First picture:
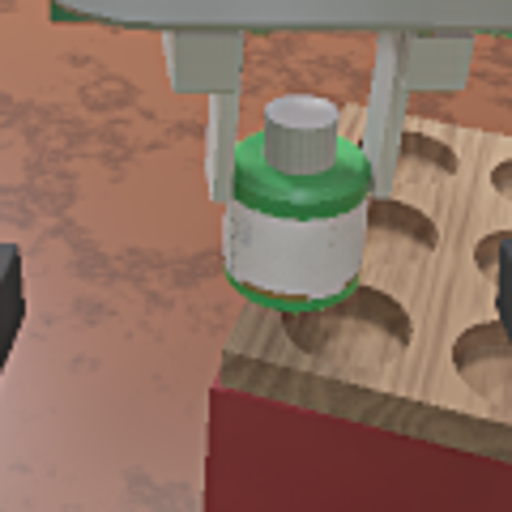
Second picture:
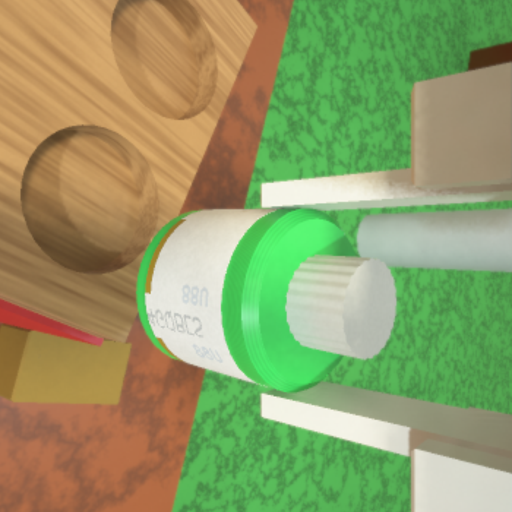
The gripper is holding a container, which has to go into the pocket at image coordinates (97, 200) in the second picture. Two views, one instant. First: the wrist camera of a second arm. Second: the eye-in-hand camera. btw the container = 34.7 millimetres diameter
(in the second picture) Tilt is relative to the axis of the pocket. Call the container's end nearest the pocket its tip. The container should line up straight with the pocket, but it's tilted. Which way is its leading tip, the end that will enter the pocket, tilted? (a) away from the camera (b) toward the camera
a
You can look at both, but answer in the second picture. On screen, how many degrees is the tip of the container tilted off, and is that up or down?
2°, up
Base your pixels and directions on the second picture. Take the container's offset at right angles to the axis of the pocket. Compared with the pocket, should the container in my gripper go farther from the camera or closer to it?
It should go closer to the camera.
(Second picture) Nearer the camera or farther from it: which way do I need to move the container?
Nearer the camera.
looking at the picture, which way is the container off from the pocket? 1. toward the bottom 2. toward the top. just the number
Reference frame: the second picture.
1
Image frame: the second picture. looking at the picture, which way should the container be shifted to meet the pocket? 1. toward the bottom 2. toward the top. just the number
2
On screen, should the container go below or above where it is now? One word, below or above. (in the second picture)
above
